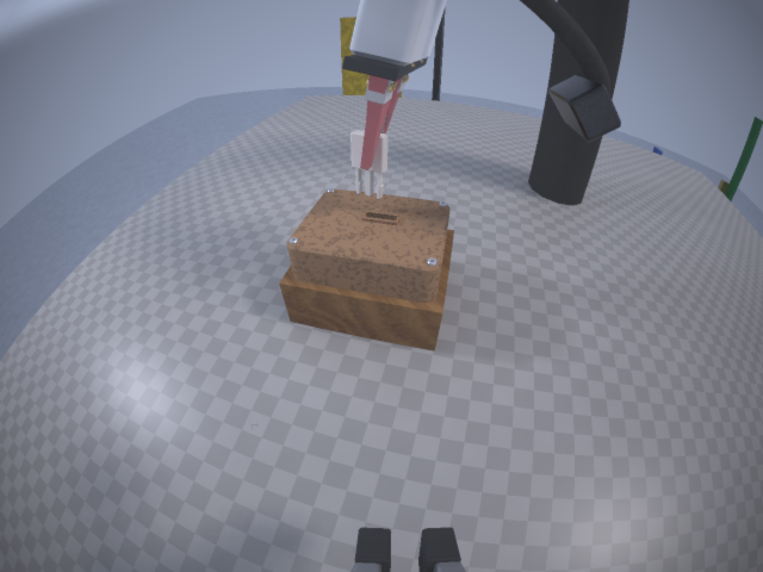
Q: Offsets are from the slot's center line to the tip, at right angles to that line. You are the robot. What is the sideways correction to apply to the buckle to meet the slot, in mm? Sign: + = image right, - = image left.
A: +7 mm

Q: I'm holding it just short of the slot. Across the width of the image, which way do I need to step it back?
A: To the right.

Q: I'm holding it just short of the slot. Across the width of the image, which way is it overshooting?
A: To the left.

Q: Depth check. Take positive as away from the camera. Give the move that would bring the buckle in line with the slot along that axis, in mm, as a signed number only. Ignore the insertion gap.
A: -12

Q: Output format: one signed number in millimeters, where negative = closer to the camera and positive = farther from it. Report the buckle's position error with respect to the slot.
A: 12

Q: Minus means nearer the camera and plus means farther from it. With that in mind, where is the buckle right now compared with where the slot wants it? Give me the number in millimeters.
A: +12 mm

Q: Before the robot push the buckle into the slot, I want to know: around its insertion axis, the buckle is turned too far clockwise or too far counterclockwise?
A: Too far clockwise

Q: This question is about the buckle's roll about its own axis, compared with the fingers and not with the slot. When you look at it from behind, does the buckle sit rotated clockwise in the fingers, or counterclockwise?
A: clockwise
